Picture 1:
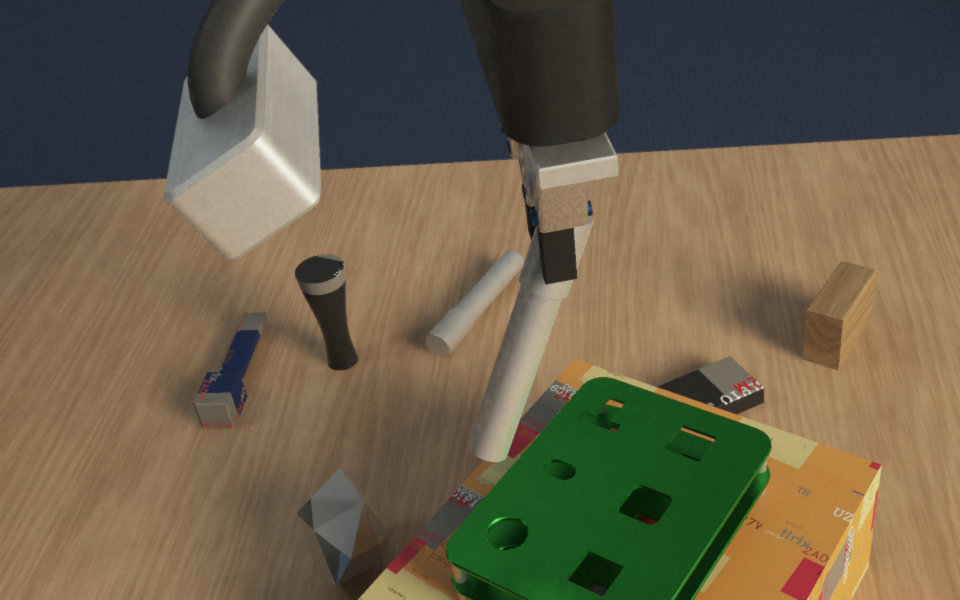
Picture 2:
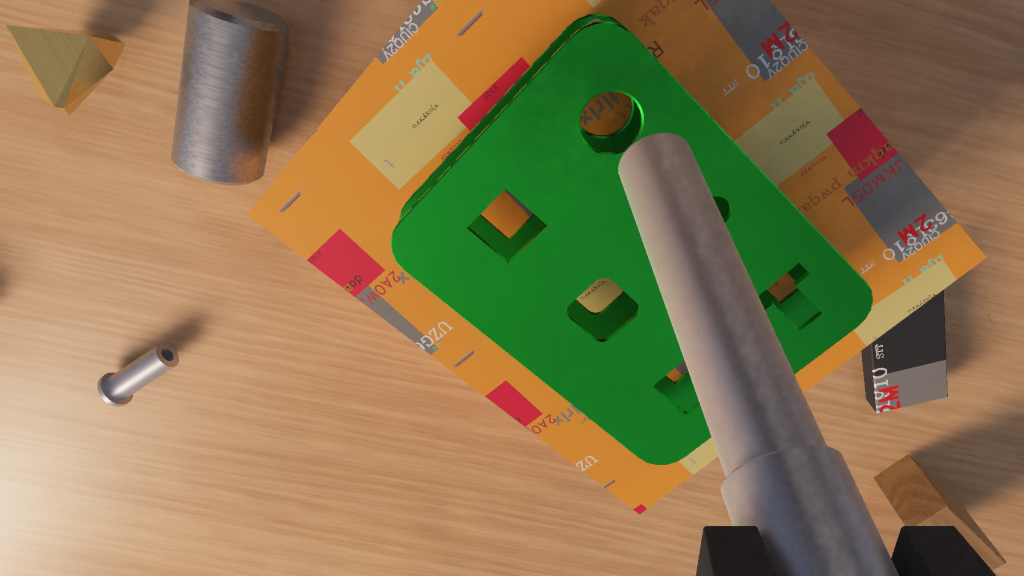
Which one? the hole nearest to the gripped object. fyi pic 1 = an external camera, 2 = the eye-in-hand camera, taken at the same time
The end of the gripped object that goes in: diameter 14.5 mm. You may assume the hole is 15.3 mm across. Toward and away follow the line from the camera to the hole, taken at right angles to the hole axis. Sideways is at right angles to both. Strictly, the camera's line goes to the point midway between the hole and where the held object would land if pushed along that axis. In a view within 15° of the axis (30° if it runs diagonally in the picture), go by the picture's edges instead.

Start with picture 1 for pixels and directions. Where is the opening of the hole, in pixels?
(507, 532)
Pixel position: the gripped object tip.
(487, 449)
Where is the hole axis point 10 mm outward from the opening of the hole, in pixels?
(504, 514)
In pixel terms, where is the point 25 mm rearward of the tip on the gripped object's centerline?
(507, 390)
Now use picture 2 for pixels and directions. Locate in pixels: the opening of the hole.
(611, 123)
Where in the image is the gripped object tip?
(654, 162)
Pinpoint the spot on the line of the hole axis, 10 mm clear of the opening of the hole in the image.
(616, 133)
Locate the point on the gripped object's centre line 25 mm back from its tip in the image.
(693, 257)
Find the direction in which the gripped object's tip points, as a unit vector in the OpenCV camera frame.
[-0.15, -0.77, 0.62]
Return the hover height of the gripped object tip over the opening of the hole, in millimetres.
40.7 mm
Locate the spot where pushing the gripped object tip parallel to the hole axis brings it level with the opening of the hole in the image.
(625, 114)
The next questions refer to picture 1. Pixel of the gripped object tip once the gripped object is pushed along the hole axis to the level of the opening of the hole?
(500, 527)
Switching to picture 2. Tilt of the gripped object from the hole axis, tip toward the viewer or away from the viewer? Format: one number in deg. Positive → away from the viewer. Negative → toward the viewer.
-26
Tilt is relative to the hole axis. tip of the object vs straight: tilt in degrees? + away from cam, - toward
-26°
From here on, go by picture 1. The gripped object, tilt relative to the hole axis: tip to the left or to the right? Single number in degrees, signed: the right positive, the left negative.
-24
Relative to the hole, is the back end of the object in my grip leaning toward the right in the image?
Yes
